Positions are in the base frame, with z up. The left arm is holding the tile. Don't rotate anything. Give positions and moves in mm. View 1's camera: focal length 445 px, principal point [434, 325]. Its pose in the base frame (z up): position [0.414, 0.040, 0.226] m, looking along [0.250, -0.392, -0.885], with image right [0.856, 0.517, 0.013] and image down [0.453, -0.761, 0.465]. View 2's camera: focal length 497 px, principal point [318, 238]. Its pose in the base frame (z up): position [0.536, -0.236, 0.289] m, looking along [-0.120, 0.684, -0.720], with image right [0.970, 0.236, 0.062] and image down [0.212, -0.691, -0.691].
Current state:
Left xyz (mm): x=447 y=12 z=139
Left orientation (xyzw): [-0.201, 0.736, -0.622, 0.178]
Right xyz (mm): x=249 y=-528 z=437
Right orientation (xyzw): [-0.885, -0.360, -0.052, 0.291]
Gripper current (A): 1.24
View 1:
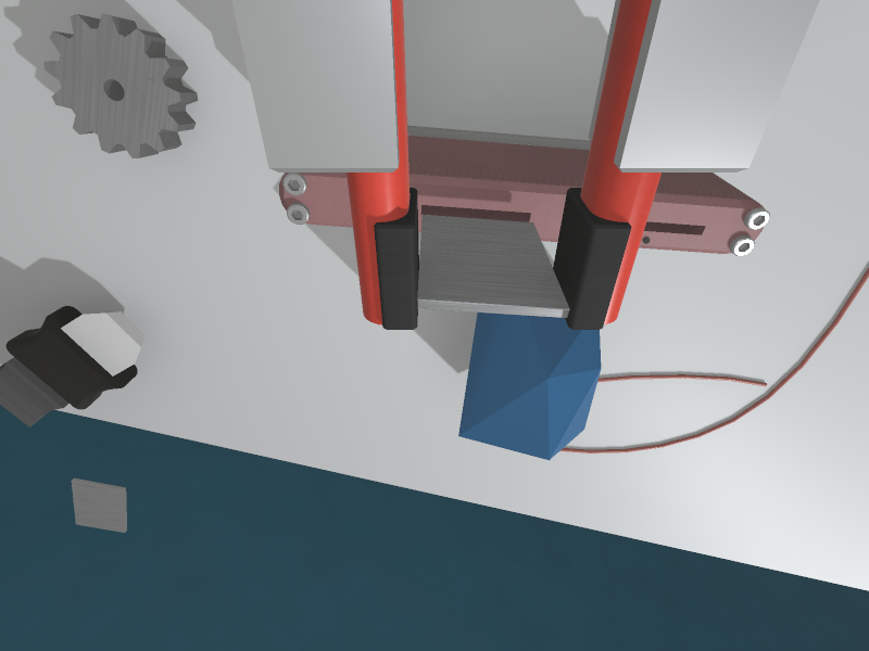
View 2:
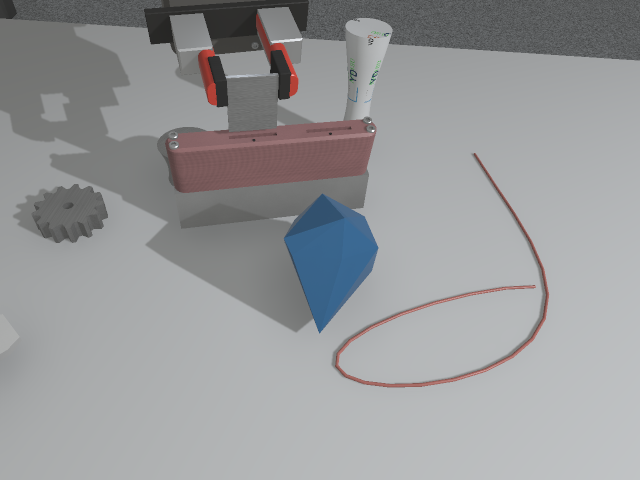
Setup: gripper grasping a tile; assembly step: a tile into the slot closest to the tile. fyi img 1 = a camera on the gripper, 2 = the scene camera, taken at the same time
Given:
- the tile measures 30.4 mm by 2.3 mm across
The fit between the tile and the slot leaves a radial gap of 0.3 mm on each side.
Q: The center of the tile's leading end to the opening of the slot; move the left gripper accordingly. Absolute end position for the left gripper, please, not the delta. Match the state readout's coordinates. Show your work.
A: Now at x=447 y=12 z=139
Move by x=0 y=1 z=-6
x: 447 + 0 = 447
y: 12 + 1 = 13
z: 139 - 6 = 133
Answer: x=447 y=13 z=133
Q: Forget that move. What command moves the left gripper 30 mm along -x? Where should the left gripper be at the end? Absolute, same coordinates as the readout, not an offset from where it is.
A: x=417 y=12 z=139
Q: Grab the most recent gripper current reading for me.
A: 1.24 A
